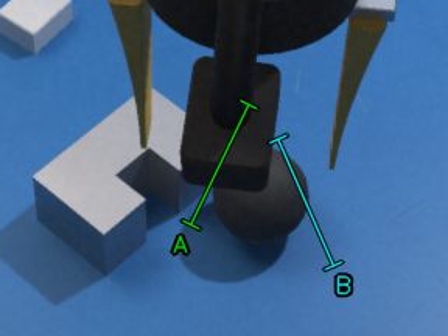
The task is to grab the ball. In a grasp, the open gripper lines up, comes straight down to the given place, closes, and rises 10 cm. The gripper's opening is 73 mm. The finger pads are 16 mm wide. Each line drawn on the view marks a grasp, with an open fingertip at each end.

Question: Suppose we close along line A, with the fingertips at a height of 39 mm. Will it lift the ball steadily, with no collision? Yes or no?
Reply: No
